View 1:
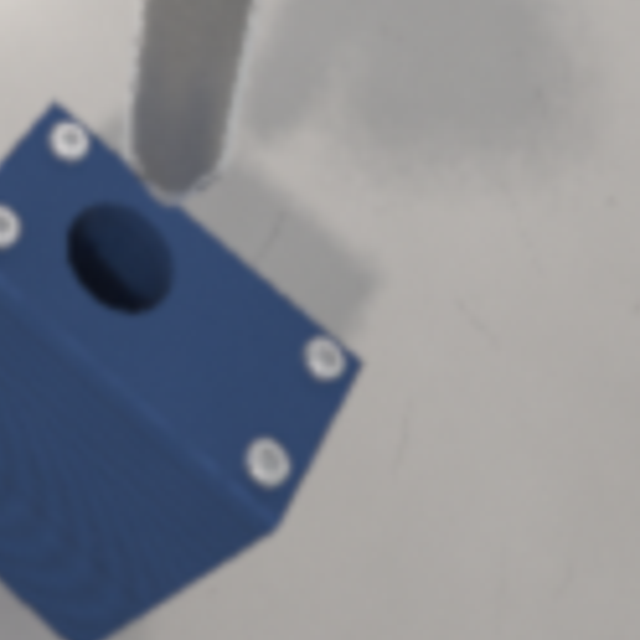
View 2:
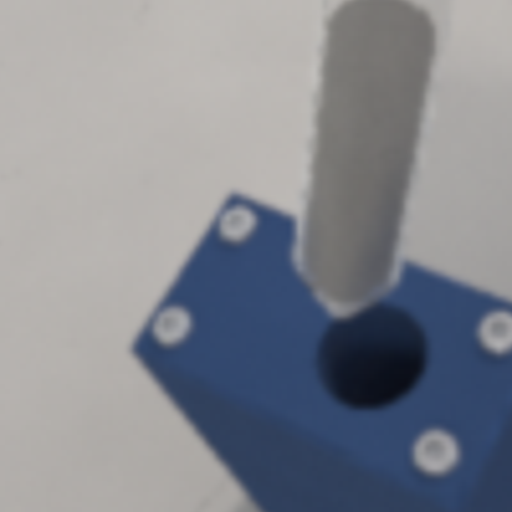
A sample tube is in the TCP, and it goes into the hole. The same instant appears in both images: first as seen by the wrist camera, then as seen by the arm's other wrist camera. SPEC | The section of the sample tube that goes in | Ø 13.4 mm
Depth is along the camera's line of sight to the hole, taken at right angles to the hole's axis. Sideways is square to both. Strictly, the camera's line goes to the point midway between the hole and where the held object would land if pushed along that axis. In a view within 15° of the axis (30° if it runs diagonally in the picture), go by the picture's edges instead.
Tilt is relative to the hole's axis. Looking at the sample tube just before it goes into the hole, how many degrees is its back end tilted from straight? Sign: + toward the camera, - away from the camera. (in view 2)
+9°
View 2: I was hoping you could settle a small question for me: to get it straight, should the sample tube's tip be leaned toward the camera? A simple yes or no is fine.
Yes
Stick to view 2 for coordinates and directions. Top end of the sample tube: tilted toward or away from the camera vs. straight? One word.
toward
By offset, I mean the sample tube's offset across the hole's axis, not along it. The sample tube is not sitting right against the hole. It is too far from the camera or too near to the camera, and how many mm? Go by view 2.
Too near to the camera, by 1 mm.
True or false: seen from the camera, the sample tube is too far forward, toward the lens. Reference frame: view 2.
True
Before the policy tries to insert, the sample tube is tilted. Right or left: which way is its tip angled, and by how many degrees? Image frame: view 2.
Left, 19 degrees
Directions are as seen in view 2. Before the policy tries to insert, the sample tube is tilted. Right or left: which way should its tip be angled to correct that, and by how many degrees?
Right, 19 degrees
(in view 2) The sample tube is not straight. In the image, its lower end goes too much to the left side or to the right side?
left
